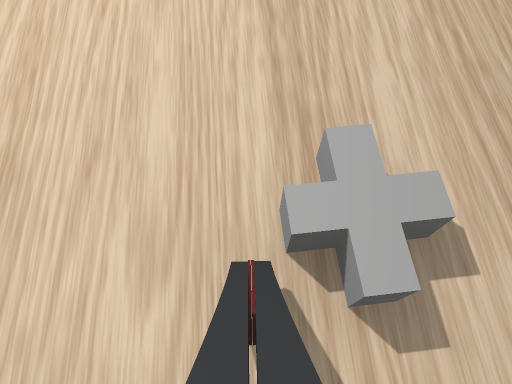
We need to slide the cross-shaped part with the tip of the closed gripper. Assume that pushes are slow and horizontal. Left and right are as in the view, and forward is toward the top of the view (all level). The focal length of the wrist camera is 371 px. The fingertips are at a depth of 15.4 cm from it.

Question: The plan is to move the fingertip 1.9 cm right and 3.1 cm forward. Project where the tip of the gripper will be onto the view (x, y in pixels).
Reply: [292, 206]

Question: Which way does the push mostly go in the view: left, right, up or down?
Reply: up

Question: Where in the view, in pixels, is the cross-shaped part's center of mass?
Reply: [359, 213]

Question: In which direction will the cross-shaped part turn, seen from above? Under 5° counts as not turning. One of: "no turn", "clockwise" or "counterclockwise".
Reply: clockwise
